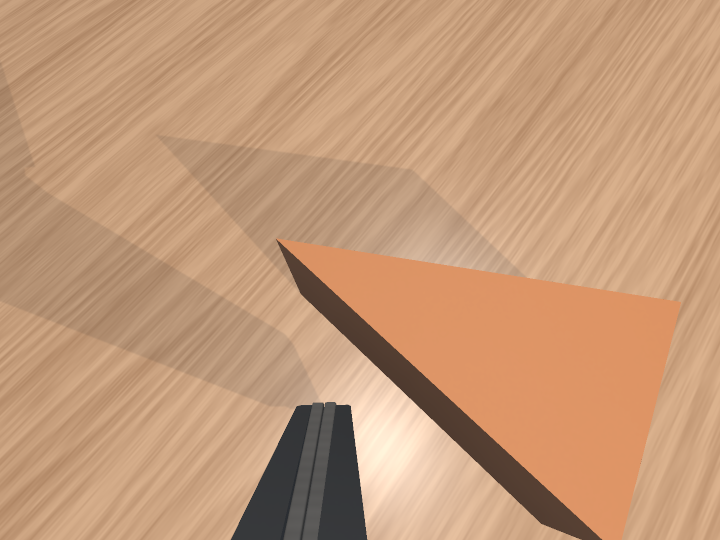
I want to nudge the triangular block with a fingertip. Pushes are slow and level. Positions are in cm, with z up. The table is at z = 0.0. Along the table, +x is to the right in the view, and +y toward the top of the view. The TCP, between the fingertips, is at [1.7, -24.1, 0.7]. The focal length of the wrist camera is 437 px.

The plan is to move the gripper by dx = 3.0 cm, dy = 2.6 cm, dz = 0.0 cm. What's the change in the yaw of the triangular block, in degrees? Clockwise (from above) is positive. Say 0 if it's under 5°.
41

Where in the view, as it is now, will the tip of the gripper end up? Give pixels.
[460, 299]

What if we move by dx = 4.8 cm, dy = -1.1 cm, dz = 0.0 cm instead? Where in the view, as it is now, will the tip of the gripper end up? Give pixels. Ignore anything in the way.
[575, 482]
